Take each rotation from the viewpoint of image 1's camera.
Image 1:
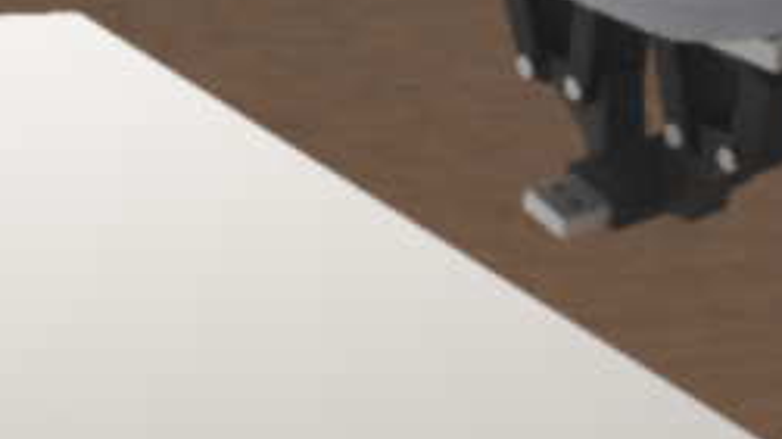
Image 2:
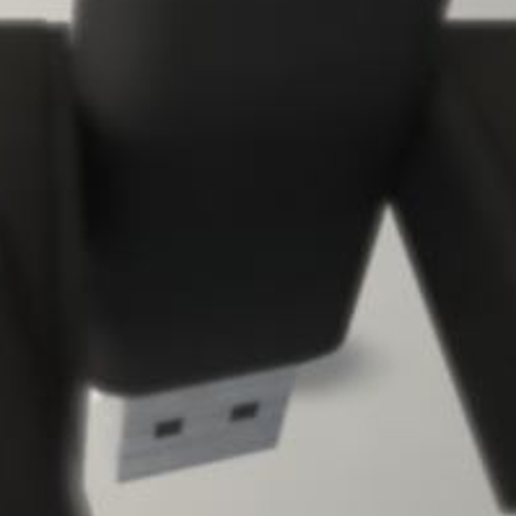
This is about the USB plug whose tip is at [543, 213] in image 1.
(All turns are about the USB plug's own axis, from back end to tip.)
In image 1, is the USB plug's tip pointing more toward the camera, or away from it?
Toward
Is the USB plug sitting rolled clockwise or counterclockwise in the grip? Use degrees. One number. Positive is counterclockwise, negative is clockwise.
-14
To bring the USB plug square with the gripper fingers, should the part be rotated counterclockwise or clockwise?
Counterclockwise
